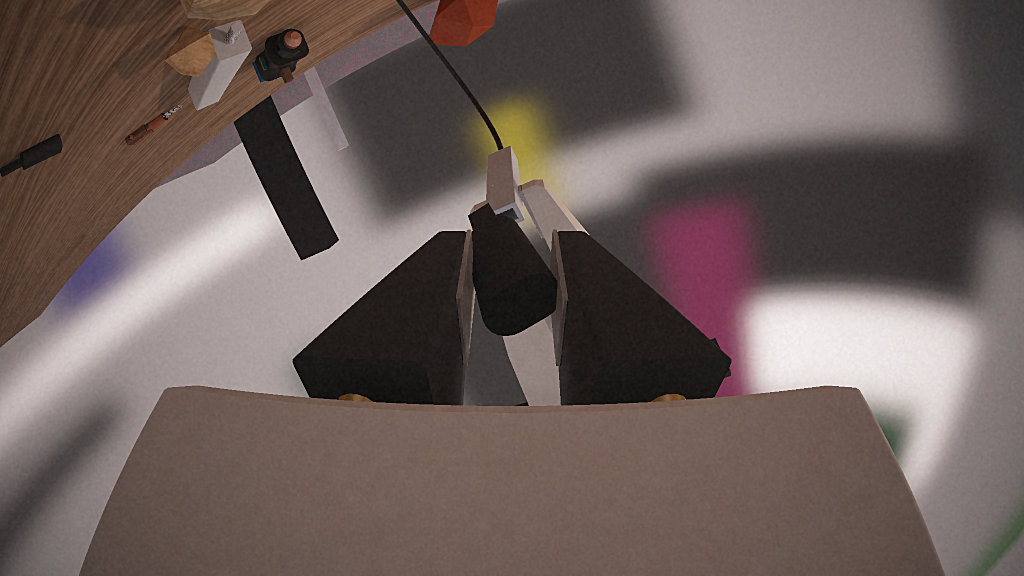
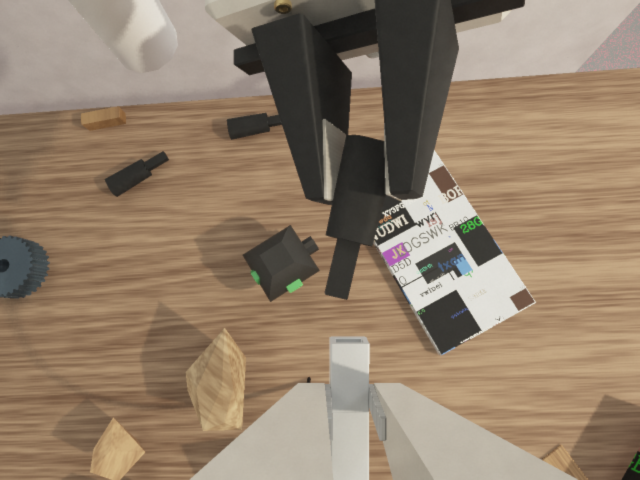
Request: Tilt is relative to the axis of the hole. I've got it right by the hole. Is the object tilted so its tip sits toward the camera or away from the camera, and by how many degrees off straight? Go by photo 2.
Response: Tip toward the camera, 3.3°
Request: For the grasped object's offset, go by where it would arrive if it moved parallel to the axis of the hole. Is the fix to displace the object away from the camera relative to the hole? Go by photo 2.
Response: No
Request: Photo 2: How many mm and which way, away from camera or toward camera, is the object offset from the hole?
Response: 9.5 mm away from the camera.
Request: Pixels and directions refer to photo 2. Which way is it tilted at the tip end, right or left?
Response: left
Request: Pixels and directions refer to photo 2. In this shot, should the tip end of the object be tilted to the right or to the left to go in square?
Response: It should be tilted to the right.
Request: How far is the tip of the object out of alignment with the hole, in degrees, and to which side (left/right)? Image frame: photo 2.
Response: 13.1 degrees, left
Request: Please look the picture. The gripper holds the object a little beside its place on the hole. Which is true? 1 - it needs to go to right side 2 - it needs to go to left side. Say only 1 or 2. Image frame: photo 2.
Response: 1
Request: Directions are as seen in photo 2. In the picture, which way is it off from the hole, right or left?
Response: left
